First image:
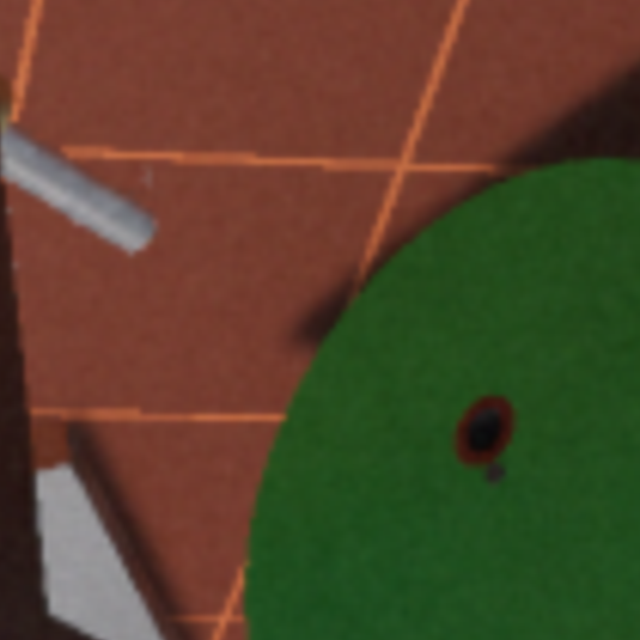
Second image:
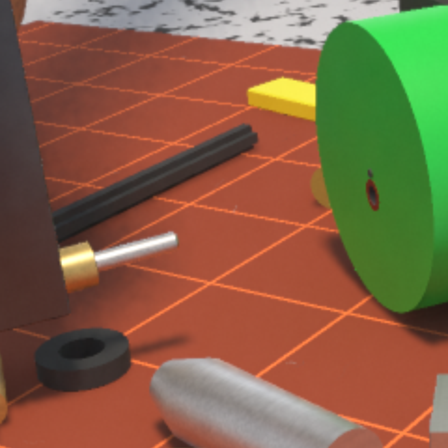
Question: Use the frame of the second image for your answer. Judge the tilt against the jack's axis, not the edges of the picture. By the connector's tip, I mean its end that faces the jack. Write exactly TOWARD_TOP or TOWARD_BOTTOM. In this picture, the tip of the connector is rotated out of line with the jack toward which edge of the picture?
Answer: TOWARD_TOP
